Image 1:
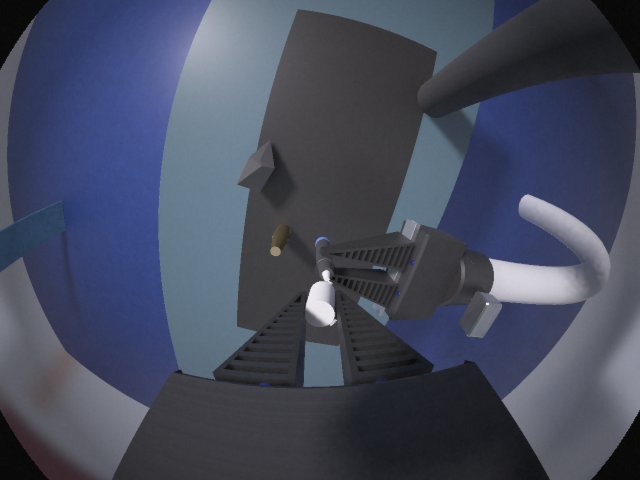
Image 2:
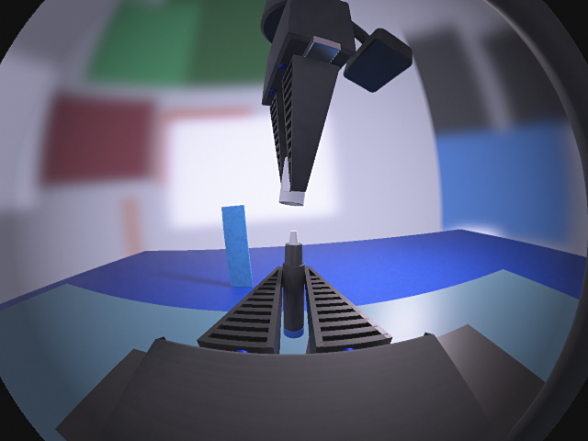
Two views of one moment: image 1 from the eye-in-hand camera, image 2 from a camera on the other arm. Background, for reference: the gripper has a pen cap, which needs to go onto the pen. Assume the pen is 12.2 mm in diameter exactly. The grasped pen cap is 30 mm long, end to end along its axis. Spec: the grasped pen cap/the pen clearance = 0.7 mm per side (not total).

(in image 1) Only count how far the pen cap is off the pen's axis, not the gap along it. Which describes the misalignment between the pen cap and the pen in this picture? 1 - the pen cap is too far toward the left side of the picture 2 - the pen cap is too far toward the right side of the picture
1
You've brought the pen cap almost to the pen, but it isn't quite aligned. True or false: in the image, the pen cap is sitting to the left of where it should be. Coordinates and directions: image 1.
True
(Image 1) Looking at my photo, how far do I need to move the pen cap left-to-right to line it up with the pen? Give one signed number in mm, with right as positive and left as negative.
+4 mm
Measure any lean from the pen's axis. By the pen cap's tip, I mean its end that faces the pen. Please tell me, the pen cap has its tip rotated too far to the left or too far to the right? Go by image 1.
Too far to the right.
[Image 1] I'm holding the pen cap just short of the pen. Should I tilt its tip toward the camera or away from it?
Toward the camera.
